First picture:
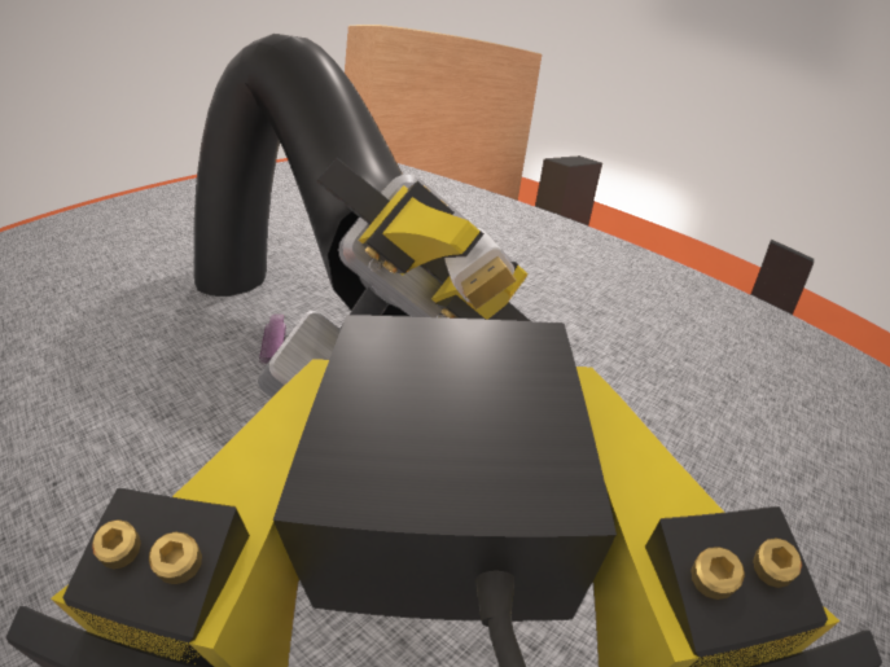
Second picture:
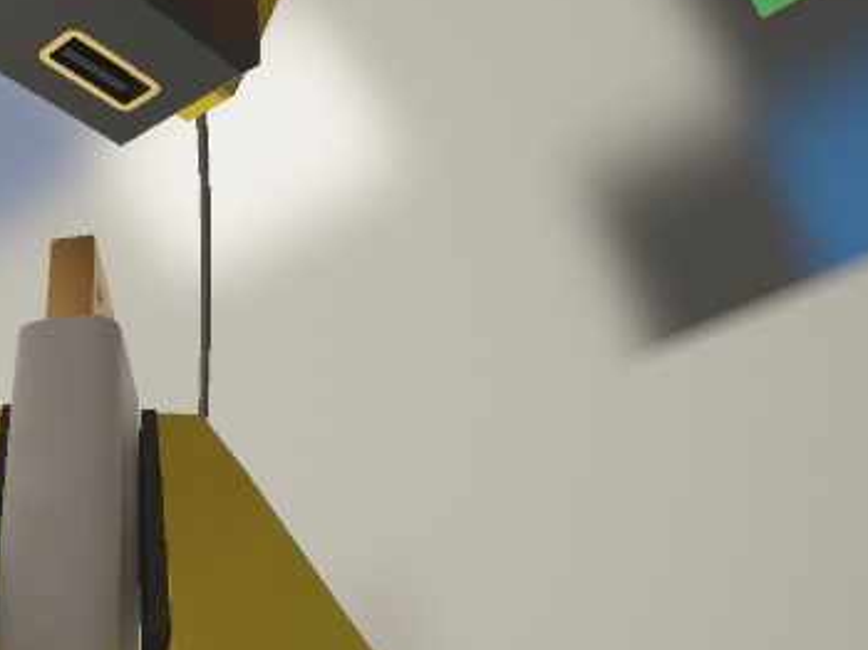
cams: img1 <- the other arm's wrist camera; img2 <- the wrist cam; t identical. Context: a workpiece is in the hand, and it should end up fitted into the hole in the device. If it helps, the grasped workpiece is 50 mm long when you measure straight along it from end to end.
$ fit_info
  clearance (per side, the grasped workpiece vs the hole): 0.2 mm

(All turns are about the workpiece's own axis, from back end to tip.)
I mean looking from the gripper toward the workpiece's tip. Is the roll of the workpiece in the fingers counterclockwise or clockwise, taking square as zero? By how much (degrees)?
12.0° counterclockwise
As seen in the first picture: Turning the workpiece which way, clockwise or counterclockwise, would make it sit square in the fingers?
Counterclockwise
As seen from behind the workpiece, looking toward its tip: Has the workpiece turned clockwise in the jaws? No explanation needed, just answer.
No
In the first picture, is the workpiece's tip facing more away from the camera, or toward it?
Toward
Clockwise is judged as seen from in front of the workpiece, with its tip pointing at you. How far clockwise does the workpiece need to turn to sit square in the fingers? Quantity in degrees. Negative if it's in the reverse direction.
-12.0
